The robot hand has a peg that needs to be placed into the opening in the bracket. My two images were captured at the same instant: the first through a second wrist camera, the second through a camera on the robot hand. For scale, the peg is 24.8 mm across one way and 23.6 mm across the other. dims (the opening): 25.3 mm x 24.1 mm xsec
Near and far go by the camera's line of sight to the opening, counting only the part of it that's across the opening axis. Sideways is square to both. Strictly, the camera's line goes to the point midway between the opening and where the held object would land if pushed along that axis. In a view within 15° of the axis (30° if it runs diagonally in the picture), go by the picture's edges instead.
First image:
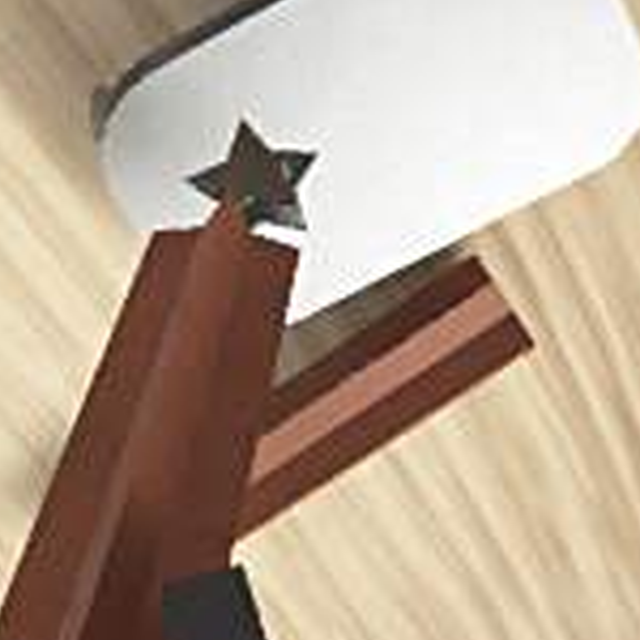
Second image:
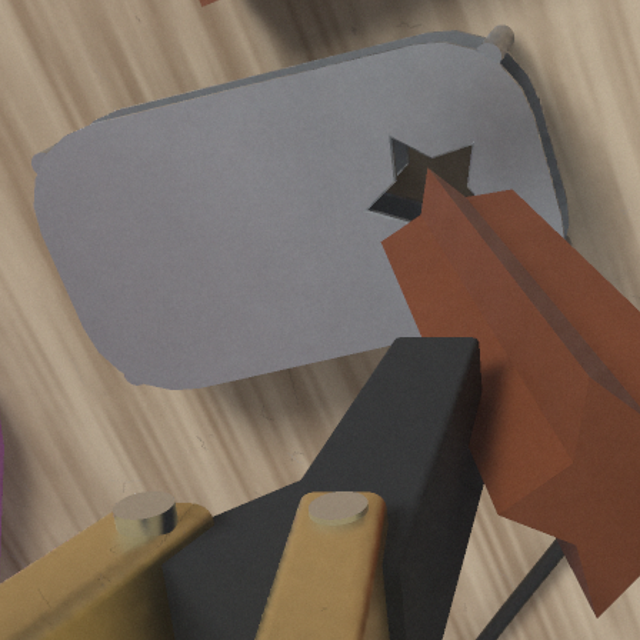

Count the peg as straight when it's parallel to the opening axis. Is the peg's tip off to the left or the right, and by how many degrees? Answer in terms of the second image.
The left, 12°
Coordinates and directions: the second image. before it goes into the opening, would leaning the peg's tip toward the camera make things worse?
no
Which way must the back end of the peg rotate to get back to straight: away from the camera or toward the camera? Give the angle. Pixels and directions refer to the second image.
Away from the camera, 13°
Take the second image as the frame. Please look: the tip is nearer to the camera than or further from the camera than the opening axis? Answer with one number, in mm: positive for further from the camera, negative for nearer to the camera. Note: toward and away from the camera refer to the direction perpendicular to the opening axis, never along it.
-5.1
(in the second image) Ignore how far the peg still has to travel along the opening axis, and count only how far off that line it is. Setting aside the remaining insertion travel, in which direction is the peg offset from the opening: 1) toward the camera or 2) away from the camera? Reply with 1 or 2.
1
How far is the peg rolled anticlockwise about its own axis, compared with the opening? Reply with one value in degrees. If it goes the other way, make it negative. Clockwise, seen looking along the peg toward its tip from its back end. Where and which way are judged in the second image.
-13
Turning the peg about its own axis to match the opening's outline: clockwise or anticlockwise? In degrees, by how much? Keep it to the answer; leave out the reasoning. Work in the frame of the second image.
13° anticlockwise
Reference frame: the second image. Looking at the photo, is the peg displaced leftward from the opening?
No
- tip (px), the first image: (226, 259)
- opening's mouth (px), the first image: (255, 186)
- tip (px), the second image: (455, 236)
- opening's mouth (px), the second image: (431, 195)
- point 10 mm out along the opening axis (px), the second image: (422, 209)
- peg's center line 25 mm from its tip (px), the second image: (478, 269)
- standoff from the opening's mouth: 28.4 mm
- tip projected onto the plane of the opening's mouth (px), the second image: (476, 193)
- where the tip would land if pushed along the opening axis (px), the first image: (209, 201)
